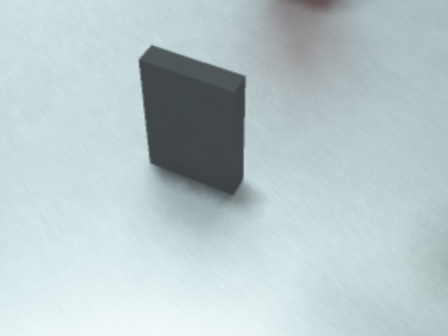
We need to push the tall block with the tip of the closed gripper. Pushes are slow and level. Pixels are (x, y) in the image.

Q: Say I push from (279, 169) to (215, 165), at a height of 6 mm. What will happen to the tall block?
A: It slides, and turns clockwise by about 15° (seen from above).
